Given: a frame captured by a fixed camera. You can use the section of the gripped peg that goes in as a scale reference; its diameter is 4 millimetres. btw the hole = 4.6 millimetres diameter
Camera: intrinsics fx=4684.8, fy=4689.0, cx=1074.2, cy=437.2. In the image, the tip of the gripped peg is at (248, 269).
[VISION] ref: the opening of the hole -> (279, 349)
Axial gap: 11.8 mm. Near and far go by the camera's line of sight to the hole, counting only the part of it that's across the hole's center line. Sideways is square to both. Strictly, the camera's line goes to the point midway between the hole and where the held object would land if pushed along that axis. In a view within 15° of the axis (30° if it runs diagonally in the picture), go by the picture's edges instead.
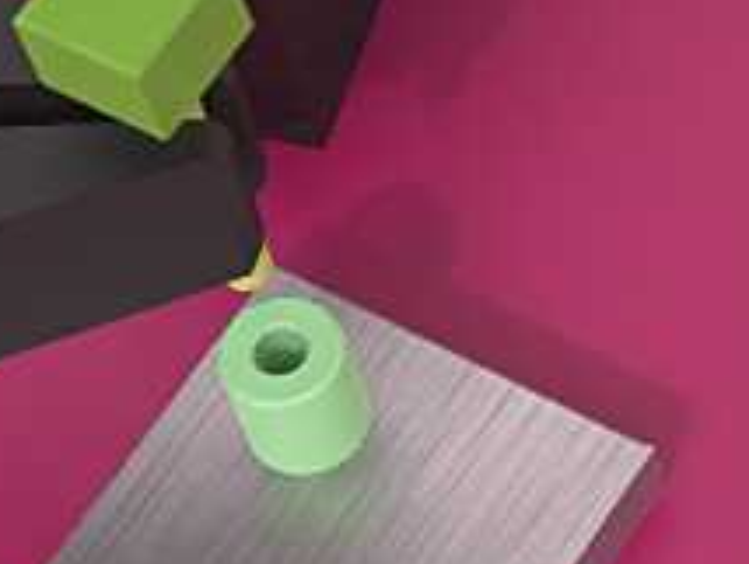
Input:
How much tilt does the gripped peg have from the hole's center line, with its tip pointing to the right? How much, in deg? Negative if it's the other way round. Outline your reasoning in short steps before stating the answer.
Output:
Tip at (248, 269)
30 mm back along its center line: (153, 64)
If it were straight, that would be at (164, 64)
The difference has a component of 10.5 px to the left
At about 13.22 px/mm, that's 10.5 / 13.22 = 0.8 mm
Its back end leans asin(0.8 / 30) = 2° that way, so its tip points to the right
Answer: 2
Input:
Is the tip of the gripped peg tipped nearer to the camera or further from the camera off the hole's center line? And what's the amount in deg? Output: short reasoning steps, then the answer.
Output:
If it were straight, the gripped peg would be seen about 34° from end-on
It's seen about 35° from end-on
Its back end leans 35 - 34 = 1° further from the camera, so its tip points nearer to the camera
Answer: nearer, 1°
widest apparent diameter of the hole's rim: 56 px
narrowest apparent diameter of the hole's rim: 46 px
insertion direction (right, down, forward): [0.06, 0.49, 0.87]
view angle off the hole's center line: 33°
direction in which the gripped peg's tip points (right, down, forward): [0.09, 0.49, 0.87]
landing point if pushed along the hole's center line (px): (278, 342)
